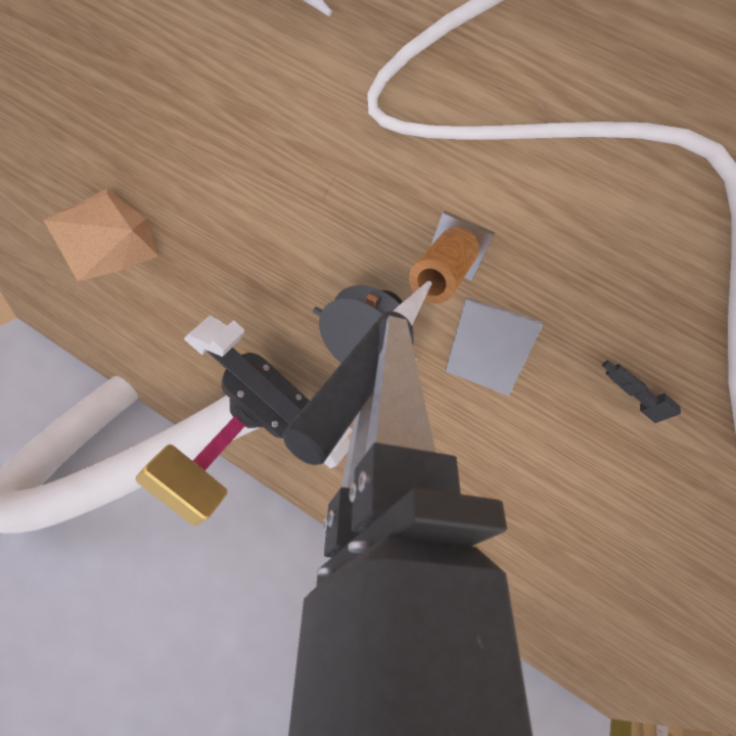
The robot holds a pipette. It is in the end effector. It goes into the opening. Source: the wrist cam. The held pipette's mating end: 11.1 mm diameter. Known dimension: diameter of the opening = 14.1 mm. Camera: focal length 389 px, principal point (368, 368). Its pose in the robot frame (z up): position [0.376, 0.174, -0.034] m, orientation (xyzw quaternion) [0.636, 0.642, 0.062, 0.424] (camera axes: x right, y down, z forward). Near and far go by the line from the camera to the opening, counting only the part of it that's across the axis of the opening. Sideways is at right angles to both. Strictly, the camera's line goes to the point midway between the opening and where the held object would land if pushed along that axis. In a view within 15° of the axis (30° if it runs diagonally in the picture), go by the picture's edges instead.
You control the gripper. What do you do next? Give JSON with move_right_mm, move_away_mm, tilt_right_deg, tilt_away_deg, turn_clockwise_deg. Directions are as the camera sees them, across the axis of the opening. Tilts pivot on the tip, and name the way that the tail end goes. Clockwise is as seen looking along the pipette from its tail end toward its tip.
{"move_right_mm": 0.7, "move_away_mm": 0.5, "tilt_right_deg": 0, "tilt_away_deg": 0, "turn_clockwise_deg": 0}
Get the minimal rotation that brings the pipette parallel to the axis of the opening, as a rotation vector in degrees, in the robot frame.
[0, 0, 0]
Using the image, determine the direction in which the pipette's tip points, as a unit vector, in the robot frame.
[0.00, 0.00, -1.00]
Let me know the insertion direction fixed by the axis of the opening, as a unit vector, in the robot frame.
[0.00, 0.00, -1.00]
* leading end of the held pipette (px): (429, 283)
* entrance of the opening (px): (431, 282)
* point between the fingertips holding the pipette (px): (384, 341)
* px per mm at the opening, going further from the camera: 1.8
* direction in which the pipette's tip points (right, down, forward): [0.47, -0.62, 0.63]
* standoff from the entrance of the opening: 2.3 mm
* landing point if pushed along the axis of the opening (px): (430, 280)
